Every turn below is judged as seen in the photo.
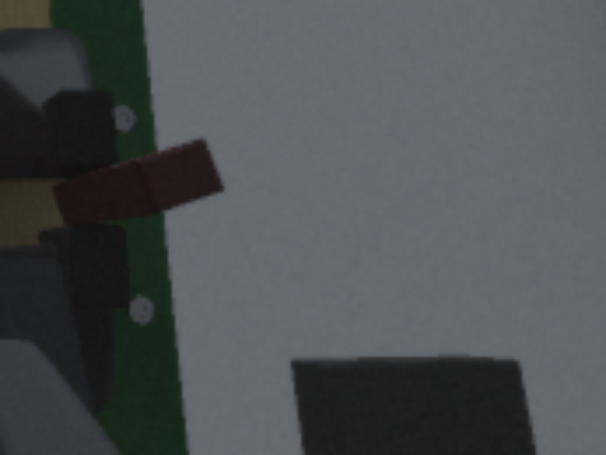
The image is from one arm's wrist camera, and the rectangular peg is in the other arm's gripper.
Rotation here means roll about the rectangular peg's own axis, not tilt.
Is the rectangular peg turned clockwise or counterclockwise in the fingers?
Counterclockwise
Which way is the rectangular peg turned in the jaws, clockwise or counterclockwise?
Counterclockwise
